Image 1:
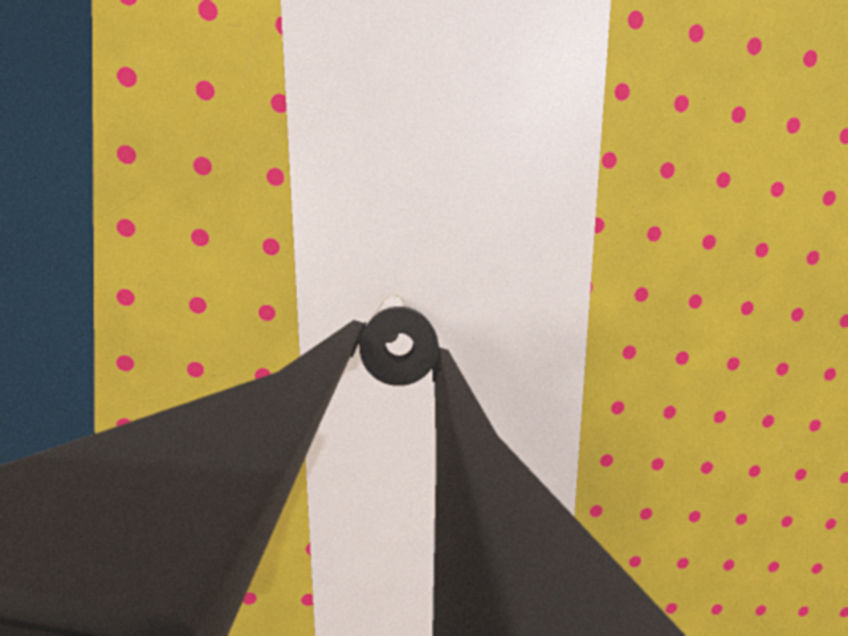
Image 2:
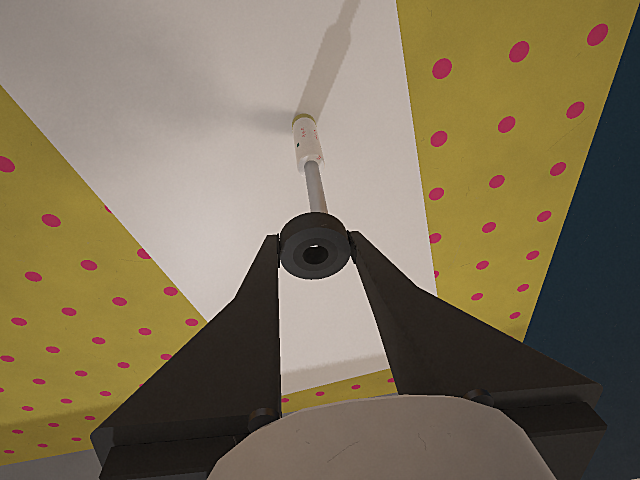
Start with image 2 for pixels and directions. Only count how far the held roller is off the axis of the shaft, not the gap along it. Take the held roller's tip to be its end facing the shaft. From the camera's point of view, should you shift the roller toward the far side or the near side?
The far side

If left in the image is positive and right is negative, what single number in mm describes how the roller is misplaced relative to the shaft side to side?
+4.6 mm
